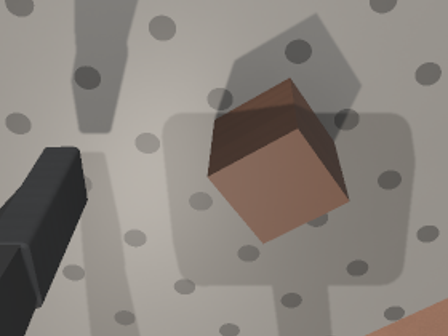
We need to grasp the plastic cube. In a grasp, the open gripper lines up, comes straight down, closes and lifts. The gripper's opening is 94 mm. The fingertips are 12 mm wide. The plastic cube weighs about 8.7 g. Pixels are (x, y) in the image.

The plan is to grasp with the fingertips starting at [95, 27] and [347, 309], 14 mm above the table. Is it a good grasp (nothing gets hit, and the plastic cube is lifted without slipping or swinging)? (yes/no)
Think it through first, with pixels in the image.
Way in: clear.
The fingers overlap it by 7 mm from their tips.
Width at the pads: 21 mm
Once gripped, the pads press on it head-on.
Weight: about 8.7 g
Center of mass: [277, 157], 9 mm horizontally from the middle of where it's gripped
The pads can hold that.
Answer: yes
